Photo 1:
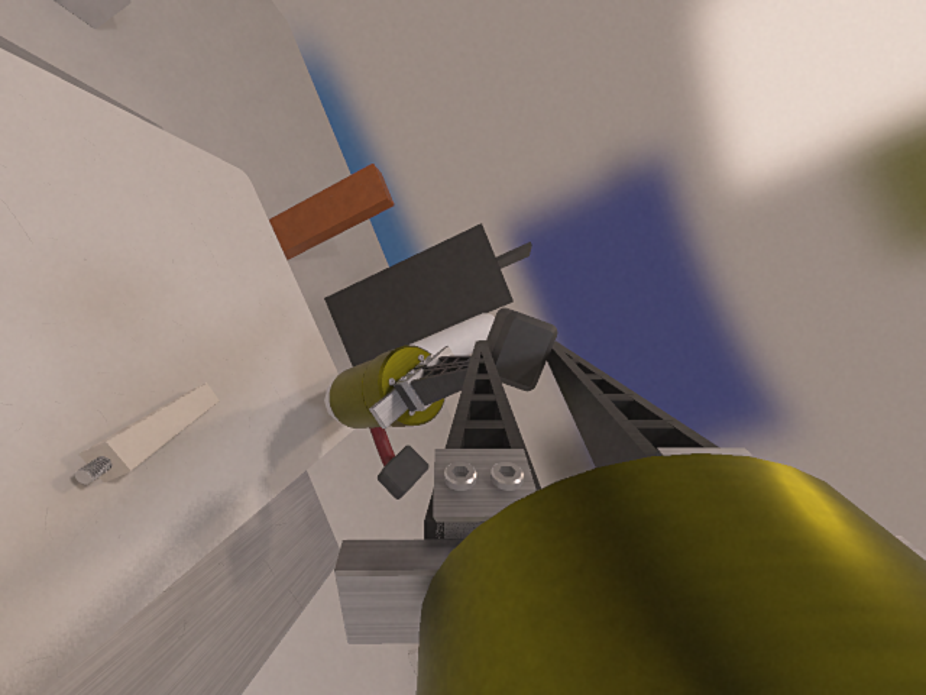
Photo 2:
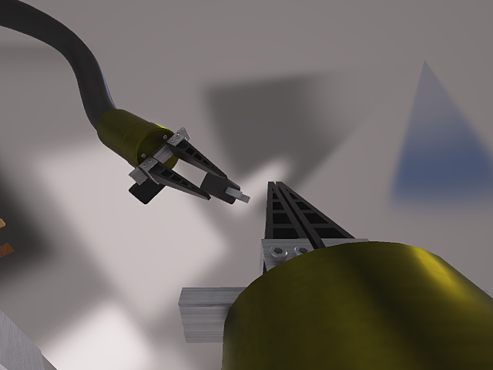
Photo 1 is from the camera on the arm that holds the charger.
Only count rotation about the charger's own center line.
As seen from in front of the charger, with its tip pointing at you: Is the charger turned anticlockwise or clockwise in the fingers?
anticlockwise
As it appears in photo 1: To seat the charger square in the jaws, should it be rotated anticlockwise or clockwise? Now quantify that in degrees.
19.7° anticlockwise
